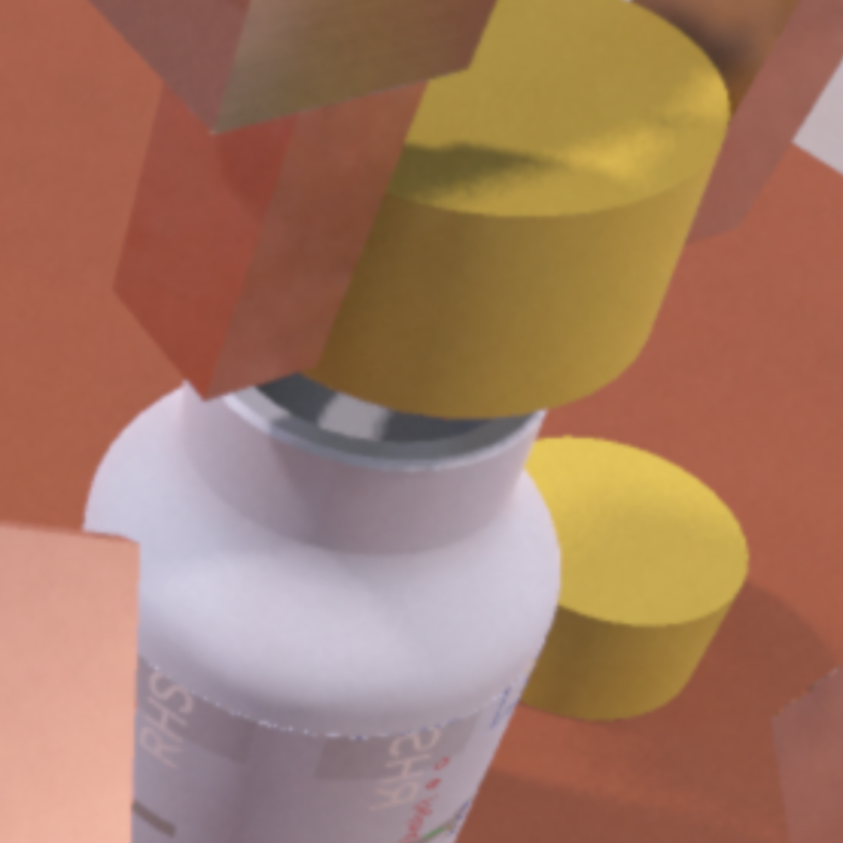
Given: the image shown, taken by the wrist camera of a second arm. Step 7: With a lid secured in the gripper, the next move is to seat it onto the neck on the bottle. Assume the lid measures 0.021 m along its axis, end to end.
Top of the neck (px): (372, 345)
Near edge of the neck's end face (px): (340, 451)
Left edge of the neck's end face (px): (206, 306)
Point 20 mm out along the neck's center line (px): (421, 168)
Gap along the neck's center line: 7.8 mm
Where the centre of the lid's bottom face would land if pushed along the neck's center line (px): (414, 345)
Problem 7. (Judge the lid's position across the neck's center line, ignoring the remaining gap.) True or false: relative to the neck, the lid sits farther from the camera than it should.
True
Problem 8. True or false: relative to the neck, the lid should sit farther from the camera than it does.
False
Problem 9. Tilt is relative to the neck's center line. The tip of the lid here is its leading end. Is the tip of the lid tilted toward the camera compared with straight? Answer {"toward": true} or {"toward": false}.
{"toward": false}
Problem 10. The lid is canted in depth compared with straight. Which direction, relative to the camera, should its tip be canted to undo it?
Toward the camera
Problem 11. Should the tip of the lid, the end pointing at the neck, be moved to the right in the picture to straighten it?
No
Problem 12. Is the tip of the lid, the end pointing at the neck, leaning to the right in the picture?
Yes
